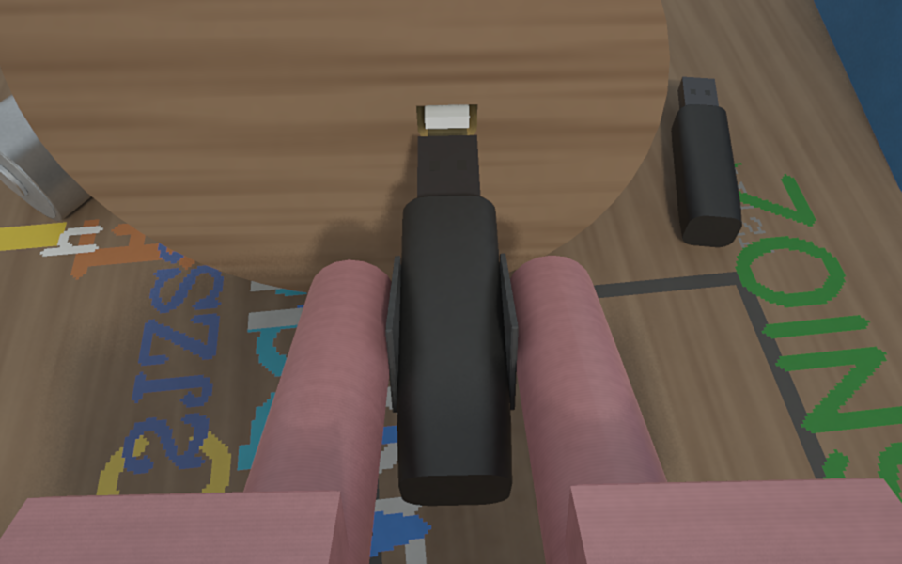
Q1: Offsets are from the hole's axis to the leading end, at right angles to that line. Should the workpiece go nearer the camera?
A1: No
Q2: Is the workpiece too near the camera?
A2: Yes
